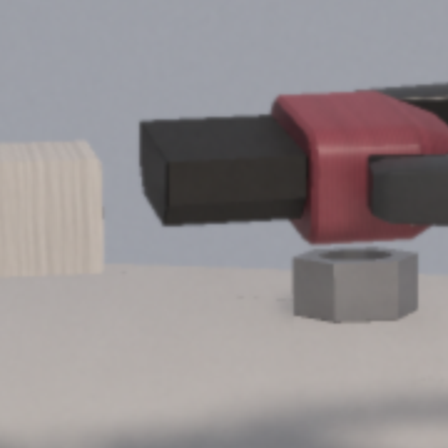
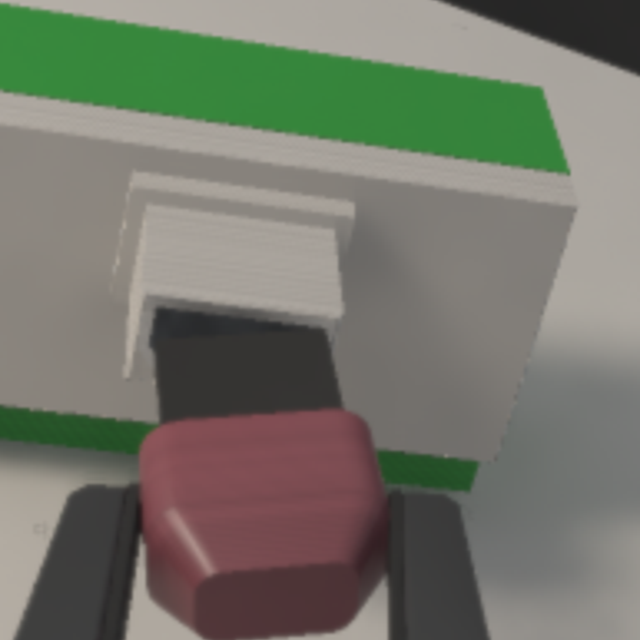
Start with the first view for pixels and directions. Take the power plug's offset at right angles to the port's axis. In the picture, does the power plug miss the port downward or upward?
It misses upward in the picture.
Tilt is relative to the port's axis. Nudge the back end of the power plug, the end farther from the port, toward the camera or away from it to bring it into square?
Toward the camera
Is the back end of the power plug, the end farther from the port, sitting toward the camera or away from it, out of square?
Away from it
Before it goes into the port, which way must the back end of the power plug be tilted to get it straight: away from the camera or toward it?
The back end must be tilted 5° toward the camera.
